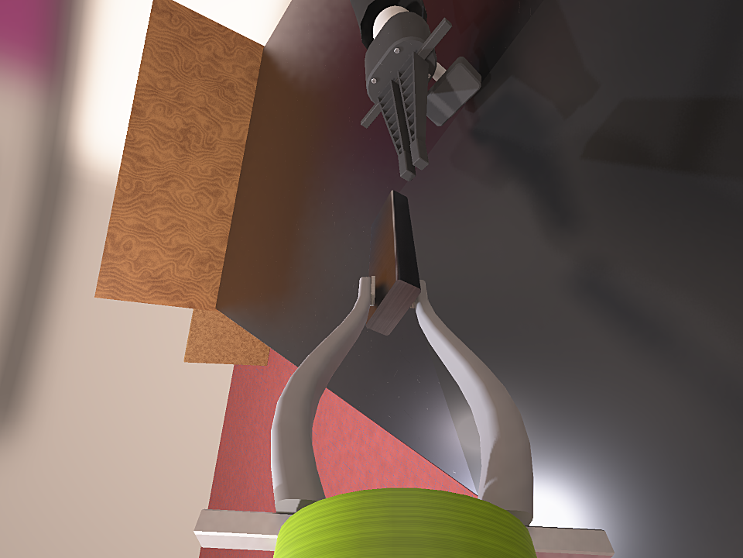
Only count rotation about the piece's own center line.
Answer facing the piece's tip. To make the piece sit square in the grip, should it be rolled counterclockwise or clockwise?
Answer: clockwise
